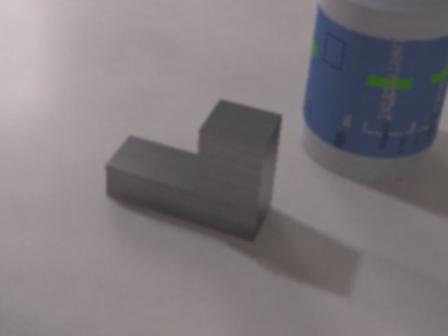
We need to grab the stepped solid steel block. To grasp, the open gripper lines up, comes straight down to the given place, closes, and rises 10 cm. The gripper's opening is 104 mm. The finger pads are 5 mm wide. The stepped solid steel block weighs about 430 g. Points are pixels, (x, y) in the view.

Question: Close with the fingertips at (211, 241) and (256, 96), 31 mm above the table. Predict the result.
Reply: It's held firmly, and lifts cleanly.
